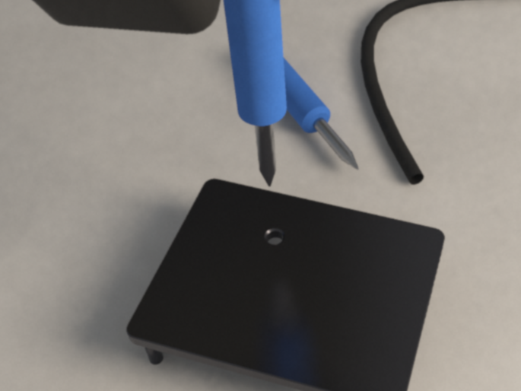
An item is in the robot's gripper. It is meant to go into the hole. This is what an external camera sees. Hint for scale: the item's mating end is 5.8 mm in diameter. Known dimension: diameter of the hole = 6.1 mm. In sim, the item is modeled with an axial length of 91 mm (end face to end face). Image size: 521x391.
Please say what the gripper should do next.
It's lined up and straight, so push it straight in.
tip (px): [269, 185]
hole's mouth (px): [274, 236]
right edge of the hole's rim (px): [283, 235]
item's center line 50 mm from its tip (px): [258, 69]
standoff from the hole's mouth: 27.7 mm
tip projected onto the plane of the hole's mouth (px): [274, 236]
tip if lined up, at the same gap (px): [269, 185]
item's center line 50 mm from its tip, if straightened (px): [258, 69]
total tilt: 0°
